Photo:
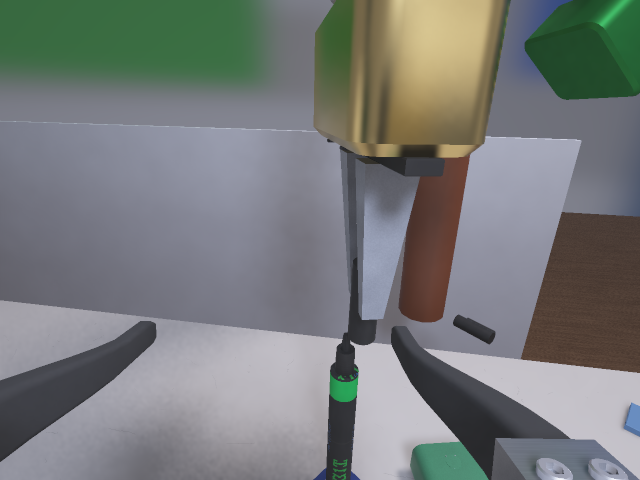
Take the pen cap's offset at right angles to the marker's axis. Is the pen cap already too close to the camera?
Yes
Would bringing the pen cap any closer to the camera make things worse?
Yes
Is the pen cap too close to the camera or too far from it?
Too close
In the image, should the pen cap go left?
Yes
